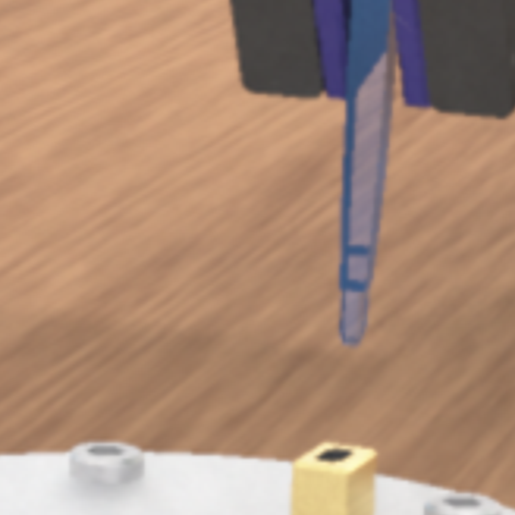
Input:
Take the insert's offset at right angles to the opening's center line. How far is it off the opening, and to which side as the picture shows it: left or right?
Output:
1.2 mm to the right
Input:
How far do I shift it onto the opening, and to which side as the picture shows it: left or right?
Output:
1.2 mm to the left
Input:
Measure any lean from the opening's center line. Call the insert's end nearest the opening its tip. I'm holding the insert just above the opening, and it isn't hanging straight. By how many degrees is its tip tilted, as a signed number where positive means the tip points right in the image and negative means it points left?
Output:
-2°
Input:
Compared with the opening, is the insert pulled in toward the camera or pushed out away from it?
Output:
Pushed out
